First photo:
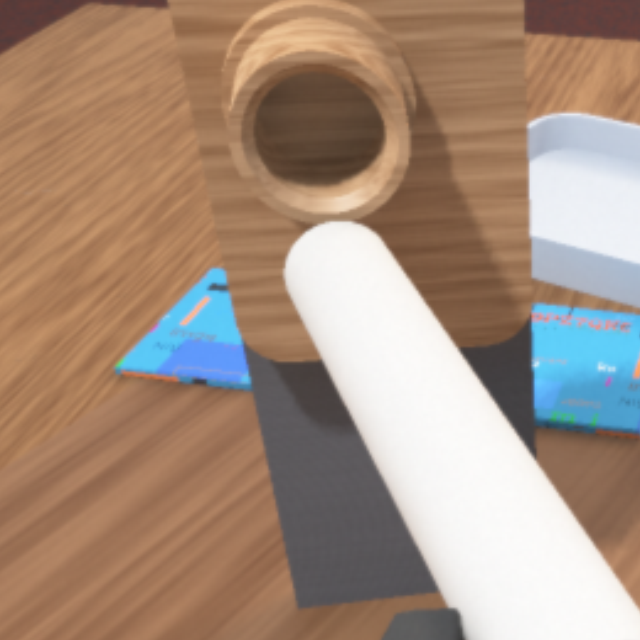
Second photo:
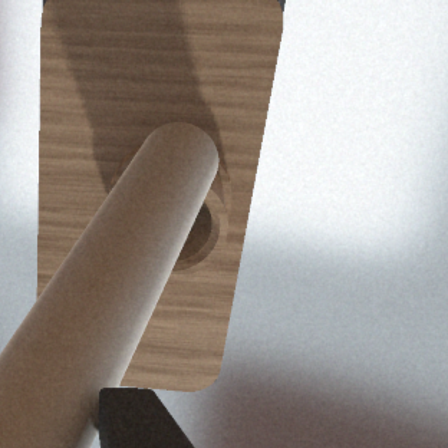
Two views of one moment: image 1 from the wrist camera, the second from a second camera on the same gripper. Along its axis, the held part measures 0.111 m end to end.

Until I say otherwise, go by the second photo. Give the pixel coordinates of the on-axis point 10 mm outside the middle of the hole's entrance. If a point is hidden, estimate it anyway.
(170, 247)

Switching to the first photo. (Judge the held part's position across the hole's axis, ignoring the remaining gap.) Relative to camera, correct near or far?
Near

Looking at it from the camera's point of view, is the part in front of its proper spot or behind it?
behind

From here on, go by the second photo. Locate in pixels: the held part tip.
(179, 160)

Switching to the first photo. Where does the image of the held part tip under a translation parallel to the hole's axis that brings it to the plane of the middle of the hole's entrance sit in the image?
(338, 257)

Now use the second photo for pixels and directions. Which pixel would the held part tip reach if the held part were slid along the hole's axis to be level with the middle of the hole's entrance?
(178, 151)

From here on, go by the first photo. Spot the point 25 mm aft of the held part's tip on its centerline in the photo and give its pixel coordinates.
(378, 338)

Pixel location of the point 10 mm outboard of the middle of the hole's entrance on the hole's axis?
(321, 166)

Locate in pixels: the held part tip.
(338, 272)

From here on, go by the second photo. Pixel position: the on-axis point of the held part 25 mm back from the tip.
(152, 206)

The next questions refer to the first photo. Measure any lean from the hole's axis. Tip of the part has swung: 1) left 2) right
1

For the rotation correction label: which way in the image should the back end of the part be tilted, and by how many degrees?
Left, 12.7°

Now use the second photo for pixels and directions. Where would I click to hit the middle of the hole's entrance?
(169, 229)

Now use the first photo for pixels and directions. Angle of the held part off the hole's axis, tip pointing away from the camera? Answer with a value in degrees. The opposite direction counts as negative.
3.3

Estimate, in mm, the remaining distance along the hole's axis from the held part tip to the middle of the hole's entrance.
5.6 mm

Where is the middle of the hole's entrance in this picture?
(320, 141)
